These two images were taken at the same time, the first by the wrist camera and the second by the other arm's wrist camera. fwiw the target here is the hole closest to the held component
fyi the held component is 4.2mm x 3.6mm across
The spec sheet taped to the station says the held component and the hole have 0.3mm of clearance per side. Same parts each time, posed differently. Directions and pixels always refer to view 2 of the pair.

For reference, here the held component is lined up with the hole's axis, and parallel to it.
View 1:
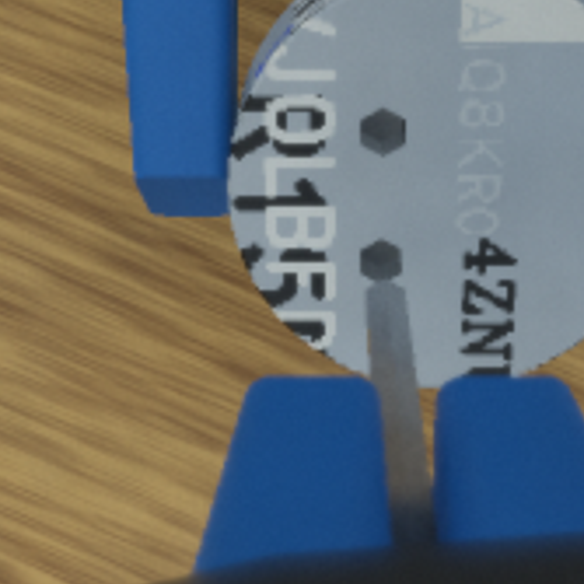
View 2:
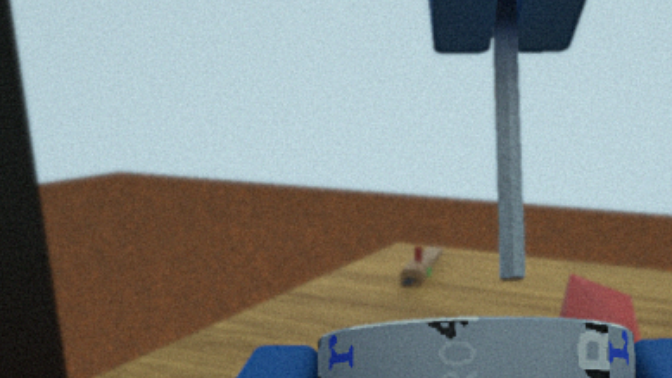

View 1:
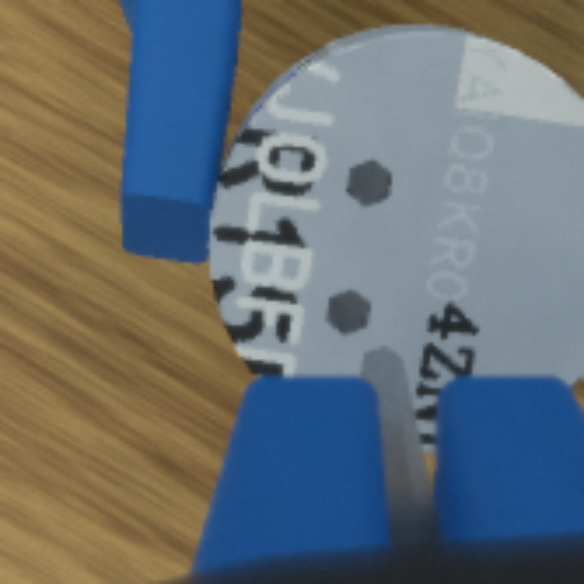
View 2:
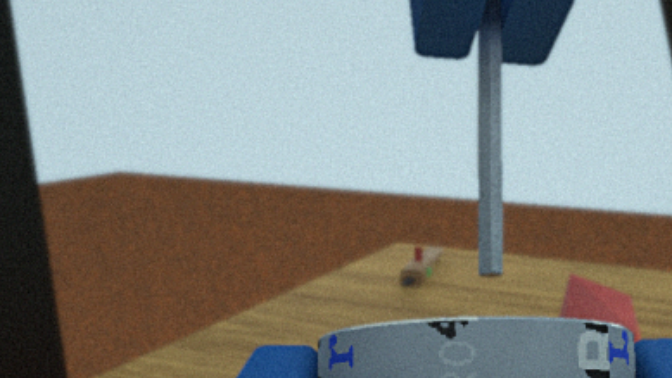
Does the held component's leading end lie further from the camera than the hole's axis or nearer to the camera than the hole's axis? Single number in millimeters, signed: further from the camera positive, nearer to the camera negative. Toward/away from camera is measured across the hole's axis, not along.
+2
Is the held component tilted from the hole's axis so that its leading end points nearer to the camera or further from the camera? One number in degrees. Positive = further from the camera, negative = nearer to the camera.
-0.1
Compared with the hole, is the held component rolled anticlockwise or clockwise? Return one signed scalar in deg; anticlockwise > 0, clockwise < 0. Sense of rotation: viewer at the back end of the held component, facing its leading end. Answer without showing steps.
-1.7
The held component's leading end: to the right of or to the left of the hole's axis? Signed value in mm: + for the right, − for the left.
-3
